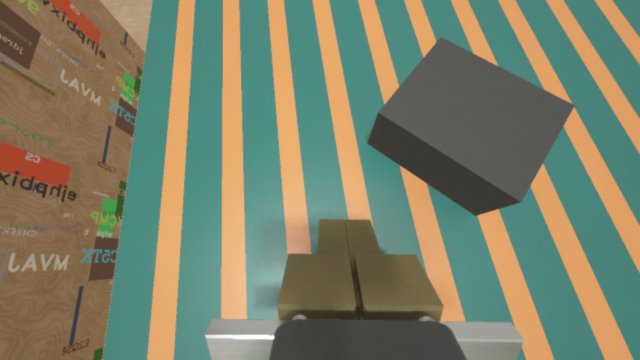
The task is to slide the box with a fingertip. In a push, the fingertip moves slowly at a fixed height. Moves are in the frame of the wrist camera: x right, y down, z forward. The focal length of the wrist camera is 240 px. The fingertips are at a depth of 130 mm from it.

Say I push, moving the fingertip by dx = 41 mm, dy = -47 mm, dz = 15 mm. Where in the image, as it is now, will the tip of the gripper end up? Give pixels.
[409, 143]

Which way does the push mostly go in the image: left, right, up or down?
up

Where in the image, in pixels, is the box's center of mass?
[458, 126]

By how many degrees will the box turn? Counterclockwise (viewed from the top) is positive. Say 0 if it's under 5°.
-8

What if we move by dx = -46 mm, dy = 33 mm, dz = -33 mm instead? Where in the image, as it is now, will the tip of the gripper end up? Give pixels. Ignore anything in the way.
[238, 323]
